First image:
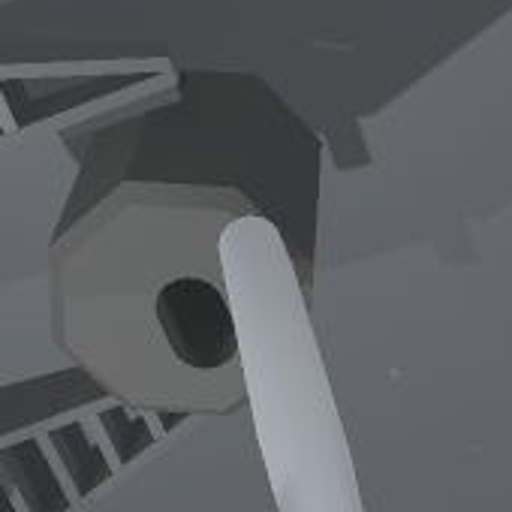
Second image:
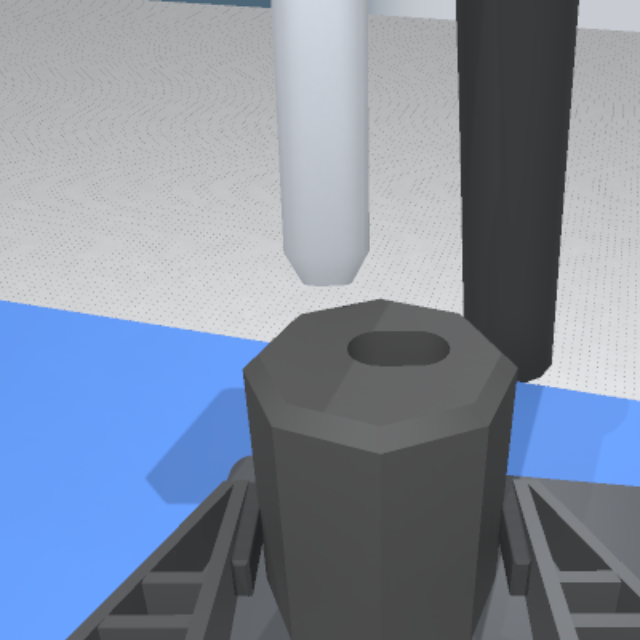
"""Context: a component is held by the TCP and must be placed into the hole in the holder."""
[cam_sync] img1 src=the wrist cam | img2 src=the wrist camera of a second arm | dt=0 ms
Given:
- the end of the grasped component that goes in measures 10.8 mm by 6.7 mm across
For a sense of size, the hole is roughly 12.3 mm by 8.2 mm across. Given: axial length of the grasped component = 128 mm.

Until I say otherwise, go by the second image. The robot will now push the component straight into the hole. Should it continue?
Not yet. Tilt the component's rear end 10° towards the camera, pivoting on its leading end. Move the component 8.6 mm right and 10.8 mm towards the camera. Then slide it straight in.
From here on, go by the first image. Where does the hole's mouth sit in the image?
(197, 324)
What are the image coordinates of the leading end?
(253, 246)
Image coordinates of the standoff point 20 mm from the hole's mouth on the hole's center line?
(178, 418)
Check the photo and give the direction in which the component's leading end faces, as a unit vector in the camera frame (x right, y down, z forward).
[-0.14, -0.48, 0.87]
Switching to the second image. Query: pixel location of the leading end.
(327, 281)
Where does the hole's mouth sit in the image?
(398, 347)
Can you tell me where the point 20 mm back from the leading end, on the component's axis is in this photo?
(322, 117)
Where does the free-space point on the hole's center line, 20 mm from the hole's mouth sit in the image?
(400, 184)
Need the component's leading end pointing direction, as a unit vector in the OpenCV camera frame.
[0.01, 0.92, 0.39]
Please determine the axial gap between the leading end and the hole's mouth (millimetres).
3.6
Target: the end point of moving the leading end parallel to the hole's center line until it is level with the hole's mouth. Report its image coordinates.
(328, 306)
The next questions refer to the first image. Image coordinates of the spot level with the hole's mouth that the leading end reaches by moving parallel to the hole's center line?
(255, 232)
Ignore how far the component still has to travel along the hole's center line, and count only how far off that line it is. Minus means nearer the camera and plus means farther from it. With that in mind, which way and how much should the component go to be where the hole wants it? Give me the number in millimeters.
+13.0 mm
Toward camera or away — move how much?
13.0 mm away from the camera.
